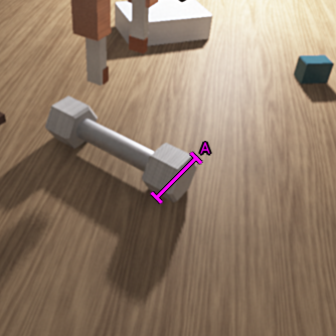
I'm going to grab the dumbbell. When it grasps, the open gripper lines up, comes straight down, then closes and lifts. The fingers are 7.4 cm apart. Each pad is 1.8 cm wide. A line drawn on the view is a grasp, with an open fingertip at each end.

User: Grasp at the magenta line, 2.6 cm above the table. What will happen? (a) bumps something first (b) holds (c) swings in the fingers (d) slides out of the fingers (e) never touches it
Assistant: d
